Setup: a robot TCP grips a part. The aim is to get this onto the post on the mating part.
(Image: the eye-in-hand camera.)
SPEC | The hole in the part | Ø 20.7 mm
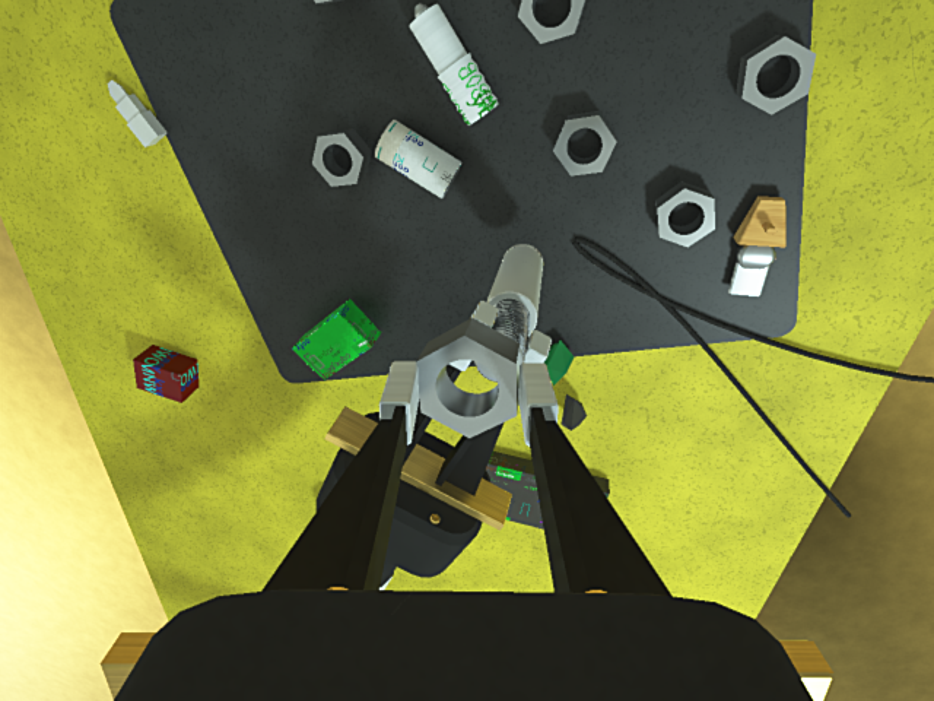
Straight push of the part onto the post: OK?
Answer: No. Shift the part 8.2 mm right and 4.4 mm away from the camera. Then slide it straight on.
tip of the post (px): (499, 360)
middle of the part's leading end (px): (474, 367)
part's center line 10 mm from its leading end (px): (470, 379)
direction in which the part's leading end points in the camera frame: [0.16, -0.39, 0.91]
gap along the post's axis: 20.1 mm
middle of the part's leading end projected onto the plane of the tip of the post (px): (481, 345)
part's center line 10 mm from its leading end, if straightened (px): (470, 379)
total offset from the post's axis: 9.3 mm
